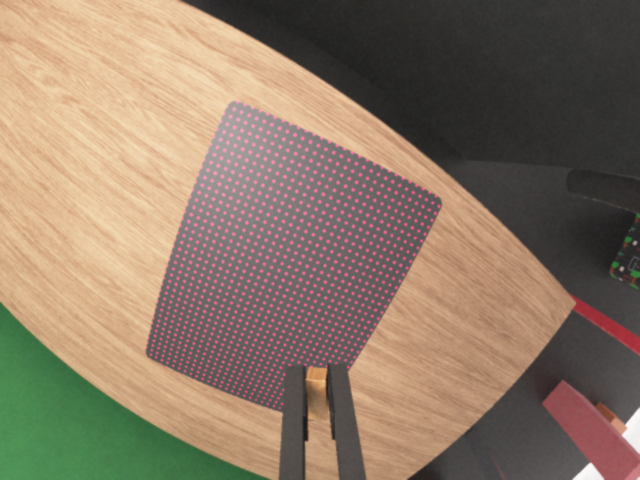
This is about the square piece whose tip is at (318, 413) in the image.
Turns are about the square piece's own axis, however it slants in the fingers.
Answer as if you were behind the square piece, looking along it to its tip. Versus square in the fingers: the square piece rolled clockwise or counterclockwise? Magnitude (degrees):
Clockwise, 10 deg
